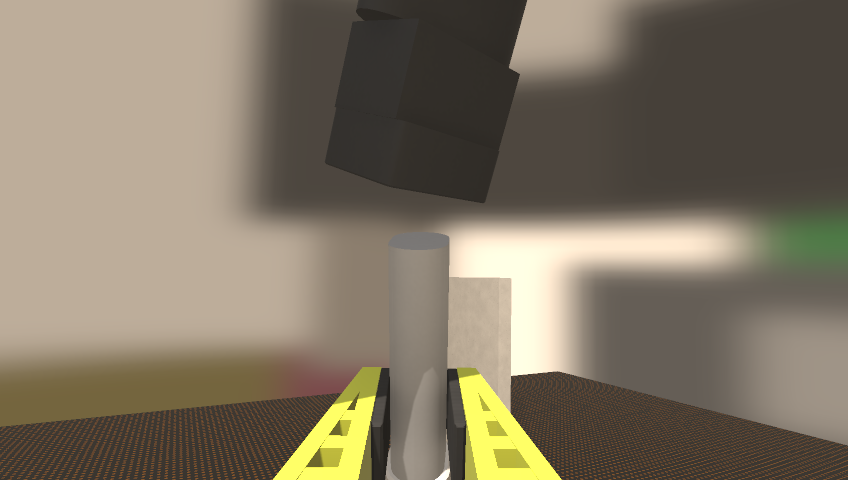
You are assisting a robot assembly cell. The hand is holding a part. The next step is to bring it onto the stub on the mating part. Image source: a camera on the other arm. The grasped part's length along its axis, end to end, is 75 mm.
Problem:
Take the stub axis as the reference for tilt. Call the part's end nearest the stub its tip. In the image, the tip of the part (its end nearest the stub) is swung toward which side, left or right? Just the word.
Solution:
left
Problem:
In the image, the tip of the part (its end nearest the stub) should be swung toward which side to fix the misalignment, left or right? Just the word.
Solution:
right
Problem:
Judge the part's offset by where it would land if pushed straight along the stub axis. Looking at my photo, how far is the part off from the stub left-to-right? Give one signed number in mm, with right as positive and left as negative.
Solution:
-2.6 mm
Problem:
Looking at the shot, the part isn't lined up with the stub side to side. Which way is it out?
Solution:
Left
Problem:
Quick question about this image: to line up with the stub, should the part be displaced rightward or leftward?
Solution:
It should be displaced rightward.
